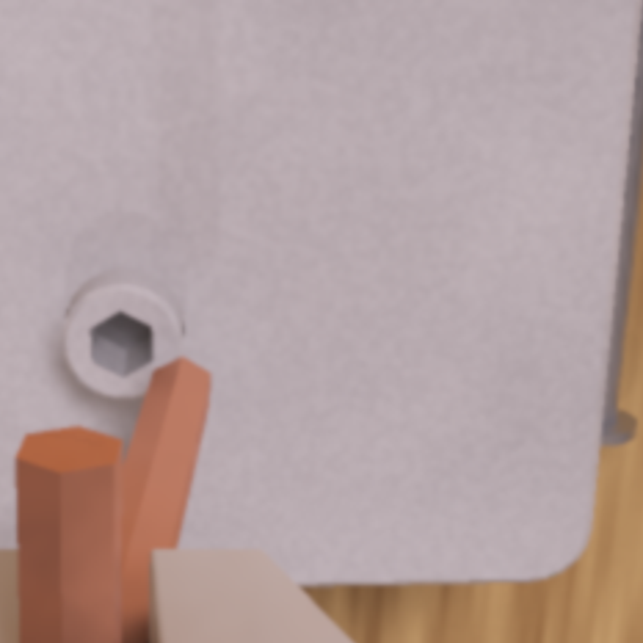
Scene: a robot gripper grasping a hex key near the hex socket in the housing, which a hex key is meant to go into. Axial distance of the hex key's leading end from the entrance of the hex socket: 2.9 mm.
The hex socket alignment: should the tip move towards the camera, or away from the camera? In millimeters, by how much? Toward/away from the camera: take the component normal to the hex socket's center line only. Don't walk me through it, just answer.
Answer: towards, 1 mm
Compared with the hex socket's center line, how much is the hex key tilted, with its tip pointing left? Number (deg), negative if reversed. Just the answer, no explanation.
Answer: -5
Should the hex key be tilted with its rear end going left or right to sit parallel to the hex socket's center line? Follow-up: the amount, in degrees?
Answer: right, 5°
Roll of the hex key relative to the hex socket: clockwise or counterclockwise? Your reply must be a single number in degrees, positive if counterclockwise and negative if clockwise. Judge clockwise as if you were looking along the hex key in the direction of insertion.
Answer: -3
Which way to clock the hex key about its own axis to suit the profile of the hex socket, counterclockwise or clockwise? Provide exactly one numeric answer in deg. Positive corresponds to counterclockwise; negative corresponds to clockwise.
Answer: 3
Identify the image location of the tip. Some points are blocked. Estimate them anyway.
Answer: [182, 385]
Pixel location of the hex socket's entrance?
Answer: [121, 344]
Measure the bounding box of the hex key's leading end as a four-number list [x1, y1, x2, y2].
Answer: [153, 356, 211, 414]
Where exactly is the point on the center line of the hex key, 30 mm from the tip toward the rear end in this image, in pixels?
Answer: [127, 590]
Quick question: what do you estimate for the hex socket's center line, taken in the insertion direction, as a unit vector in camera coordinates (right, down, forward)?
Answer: [0.07, -0.50, 0.87]
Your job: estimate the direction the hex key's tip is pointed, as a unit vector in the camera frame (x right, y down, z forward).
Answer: [0.15, -0.50, 0.86]
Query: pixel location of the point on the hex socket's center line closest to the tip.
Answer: [119, 359]
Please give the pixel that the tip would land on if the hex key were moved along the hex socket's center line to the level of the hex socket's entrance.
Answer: [183, 370]
